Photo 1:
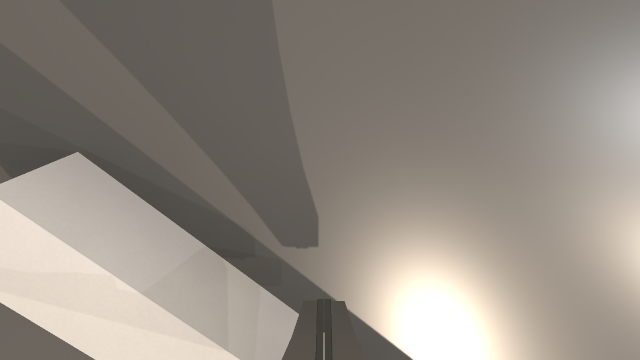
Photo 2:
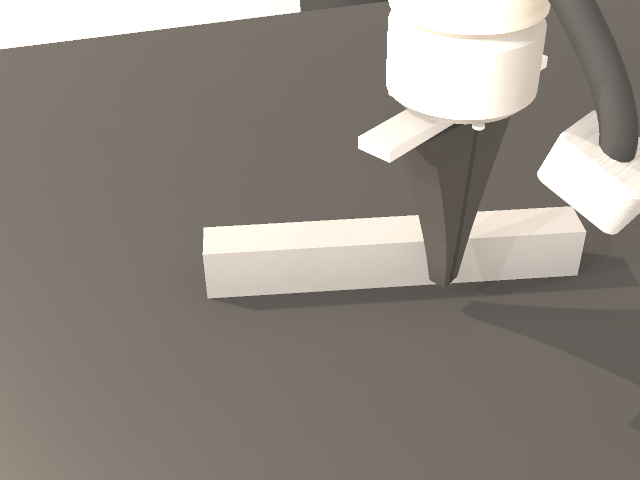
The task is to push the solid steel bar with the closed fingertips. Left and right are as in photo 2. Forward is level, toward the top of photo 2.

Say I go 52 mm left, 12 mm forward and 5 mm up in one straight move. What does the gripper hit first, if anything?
The solid steel bar
